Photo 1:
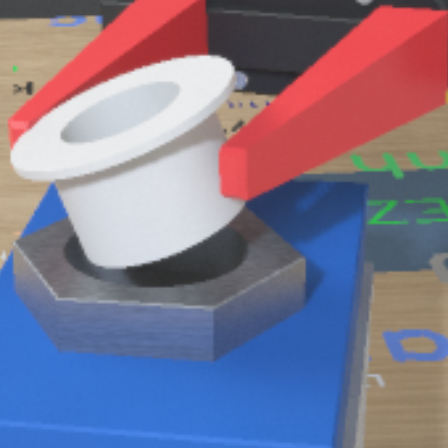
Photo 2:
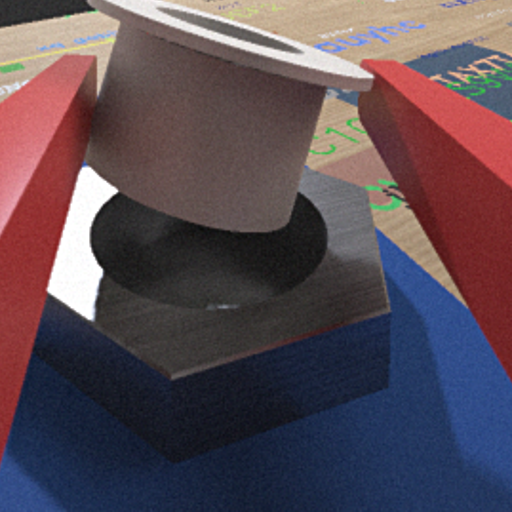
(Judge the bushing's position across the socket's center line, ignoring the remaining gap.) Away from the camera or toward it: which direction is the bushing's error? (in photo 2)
Away from the camera.
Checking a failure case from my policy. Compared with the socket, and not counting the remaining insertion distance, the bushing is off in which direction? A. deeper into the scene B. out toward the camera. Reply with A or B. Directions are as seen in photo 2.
A
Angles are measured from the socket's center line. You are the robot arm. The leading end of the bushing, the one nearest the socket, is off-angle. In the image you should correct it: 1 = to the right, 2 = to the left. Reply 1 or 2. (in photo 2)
1
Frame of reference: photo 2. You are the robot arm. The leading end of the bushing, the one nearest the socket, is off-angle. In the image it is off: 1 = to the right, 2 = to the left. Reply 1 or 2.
2
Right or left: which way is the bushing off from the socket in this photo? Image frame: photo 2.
It's off to the left.
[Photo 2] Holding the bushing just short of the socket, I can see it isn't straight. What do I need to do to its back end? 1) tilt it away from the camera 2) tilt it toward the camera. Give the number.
2
